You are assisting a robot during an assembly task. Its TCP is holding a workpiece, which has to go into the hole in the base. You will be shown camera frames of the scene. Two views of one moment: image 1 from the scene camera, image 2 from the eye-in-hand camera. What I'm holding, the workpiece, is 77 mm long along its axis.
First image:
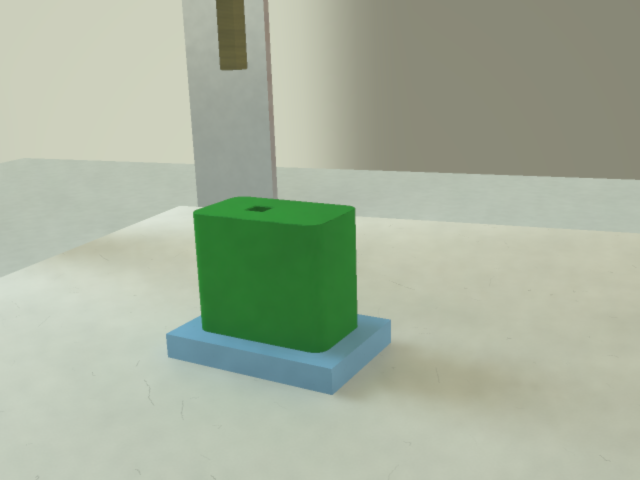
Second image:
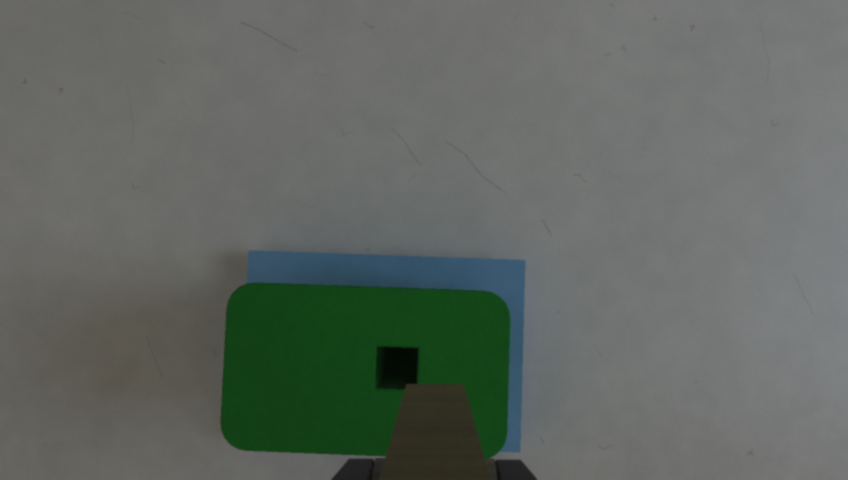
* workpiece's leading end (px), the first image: [233, 69]
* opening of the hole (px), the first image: [259, 208]
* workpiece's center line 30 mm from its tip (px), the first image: [230, 6]
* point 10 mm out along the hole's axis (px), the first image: [258, 189]
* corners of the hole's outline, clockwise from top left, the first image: [244, 209], [256, 205], [274, 207], [262, 211]
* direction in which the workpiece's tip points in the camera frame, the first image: [0.03, 0.97, 0.26]
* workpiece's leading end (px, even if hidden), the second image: [435, 412]
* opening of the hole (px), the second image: [396, 368]
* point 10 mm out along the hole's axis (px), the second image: [394, 372]
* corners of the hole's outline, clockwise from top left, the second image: [376, 346], [418, 348], [416, 390], [374, 388]
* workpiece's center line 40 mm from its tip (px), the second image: [434, 473]
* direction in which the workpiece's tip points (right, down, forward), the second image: [0.02, 0.06, 1.00]
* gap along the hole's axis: 70 mm
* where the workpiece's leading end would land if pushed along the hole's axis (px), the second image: [435, 368]
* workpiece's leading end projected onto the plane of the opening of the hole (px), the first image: [242, 207]
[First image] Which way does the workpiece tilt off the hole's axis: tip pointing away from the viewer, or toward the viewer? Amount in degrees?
0°
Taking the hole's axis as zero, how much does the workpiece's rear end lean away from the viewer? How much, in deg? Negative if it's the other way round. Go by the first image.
0
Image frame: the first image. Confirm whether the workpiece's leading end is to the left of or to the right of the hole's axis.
left
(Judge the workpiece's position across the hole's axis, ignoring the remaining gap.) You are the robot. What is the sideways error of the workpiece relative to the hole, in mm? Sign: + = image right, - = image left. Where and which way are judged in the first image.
-9 mm
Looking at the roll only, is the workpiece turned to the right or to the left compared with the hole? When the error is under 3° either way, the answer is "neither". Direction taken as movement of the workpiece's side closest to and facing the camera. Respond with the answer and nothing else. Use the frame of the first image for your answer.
neither
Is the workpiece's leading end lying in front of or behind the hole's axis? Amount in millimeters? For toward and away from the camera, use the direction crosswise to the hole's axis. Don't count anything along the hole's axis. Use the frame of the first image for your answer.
behind, 6 mm
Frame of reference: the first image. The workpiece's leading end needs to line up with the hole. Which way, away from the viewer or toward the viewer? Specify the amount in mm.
toward, 6 mm
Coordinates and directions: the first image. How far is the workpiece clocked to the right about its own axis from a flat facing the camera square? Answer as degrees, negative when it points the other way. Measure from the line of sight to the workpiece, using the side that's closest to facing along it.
-34
